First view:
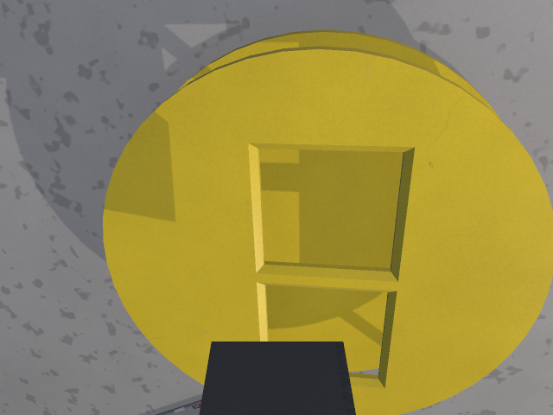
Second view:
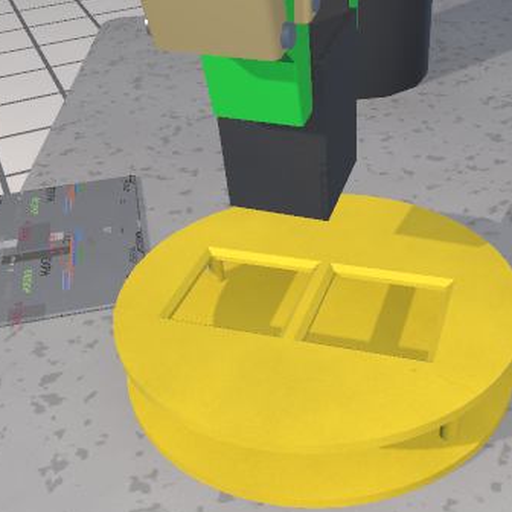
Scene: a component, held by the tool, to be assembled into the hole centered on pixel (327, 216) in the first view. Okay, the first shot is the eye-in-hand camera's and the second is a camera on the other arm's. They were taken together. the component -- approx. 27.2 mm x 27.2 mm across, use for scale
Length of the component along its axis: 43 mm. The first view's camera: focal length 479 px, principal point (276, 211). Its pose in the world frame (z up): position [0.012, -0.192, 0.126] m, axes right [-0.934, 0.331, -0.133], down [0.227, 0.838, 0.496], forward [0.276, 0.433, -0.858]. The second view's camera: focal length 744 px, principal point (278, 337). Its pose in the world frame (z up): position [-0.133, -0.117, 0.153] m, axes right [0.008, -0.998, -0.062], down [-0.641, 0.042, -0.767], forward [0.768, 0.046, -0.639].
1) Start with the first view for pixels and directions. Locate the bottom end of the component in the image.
(277, 387)
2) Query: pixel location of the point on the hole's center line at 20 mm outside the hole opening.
(323, 264)
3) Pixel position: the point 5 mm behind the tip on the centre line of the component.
(277, 406)
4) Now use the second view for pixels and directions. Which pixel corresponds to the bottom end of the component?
(294, 183)
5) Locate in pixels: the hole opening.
(377, 308)
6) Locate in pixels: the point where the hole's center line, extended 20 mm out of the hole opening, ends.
(378, 248)
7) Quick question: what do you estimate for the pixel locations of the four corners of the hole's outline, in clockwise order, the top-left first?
(334, 267), (447, 282), (427, 356), (302, 336)
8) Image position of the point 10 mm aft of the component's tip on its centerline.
(292, 152)
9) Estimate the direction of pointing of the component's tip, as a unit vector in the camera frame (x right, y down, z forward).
[0.07, 0.67, 0.74]
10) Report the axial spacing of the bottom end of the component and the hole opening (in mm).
31.5
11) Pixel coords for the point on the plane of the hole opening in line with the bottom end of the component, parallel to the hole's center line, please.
(299, 278)
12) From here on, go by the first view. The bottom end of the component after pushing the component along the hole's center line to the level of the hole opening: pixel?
(292, 295)
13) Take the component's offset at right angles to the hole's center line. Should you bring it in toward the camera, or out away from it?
In toward the camera
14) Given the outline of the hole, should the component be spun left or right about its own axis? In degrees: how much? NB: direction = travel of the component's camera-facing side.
1 deg left
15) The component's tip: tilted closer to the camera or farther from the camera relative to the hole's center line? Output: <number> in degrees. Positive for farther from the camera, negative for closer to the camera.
2
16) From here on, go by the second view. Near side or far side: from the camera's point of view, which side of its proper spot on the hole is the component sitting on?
Far side
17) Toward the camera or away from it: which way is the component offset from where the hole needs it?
Away
